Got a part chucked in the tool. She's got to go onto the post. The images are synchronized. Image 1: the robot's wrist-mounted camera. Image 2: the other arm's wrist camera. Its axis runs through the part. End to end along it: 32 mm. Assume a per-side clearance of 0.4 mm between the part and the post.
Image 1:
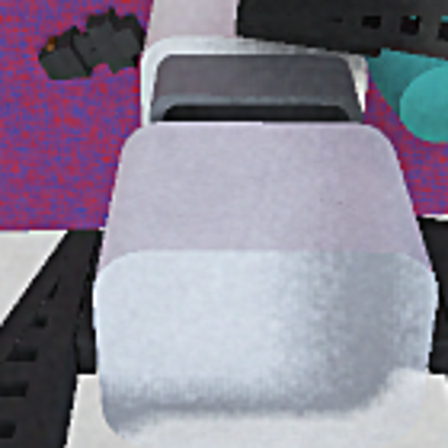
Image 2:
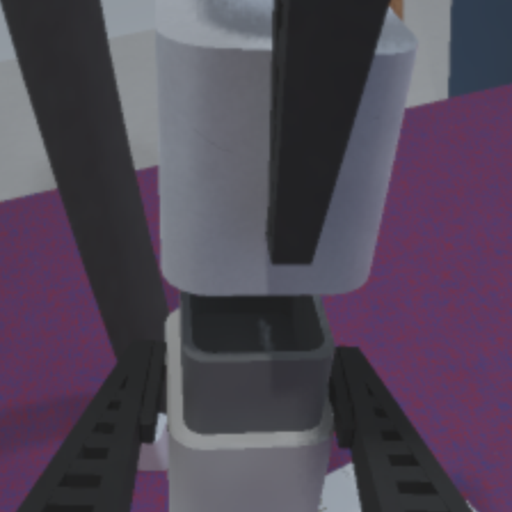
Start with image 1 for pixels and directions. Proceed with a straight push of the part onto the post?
Yes. It's lined up and straight, so guide it straight on.
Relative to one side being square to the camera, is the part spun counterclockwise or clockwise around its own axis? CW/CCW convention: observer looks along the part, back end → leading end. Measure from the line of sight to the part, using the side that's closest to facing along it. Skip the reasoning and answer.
Clockwise
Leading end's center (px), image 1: (257, 212)
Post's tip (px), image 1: (255, 164)
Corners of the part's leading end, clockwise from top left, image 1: (118, 120), (399, 122), (380, 294), (128, 293)
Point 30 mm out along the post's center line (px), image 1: (260, 272)
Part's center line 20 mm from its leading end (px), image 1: (261, 293)
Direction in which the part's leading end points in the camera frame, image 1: [-0.02, -0.51, 0.86]
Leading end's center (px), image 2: (256, 221)
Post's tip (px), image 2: (251, 295)
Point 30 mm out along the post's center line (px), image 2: (265, 126)
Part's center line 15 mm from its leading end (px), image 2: (263, 130)
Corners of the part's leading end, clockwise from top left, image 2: (160, 163), (325, 165), (378, 295), (161, 297)
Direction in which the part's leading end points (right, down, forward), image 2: [-0.07, 0.76, 0.65]
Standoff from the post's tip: 14 mm
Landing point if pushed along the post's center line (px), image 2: (250, 295)
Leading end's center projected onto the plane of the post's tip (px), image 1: (255, 164)
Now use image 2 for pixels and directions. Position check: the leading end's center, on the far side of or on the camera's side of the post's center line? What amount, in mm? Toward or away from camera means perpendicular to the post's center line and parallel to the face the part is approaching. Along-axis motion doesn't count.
0 mm
